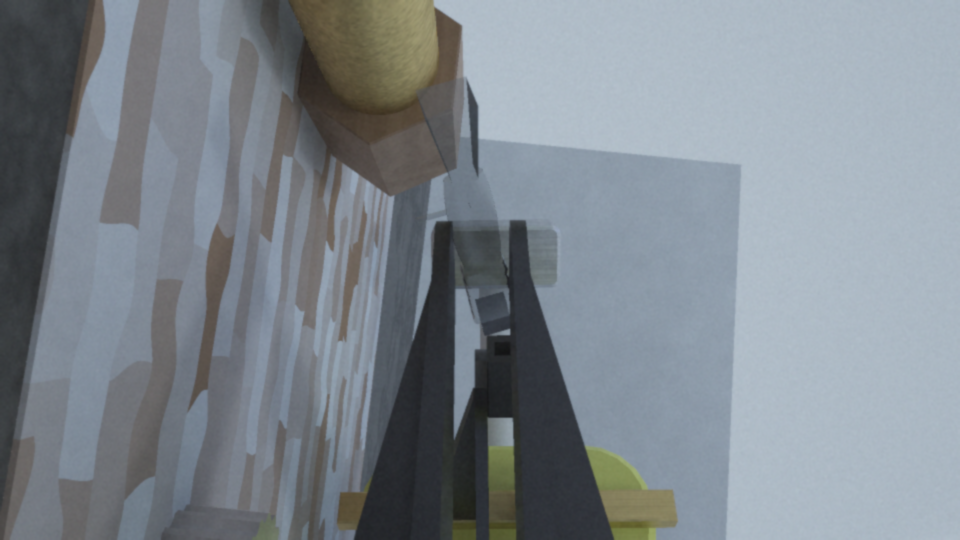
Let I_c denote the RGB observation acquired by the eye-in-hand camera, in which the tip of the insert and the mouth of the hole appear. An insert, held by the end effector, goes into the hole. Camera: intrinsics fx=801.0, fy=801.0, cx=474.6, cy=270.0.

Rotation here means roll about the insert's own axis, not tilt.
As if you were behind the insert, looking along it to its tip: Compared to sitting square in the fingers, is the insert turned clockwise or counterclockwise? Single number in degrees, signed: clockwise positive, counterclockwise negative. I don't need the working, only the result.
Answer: -14
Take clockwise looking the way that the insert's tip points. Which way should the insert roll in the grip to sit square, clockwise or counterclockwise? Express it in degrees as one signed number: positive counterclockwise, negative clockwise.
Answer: -14
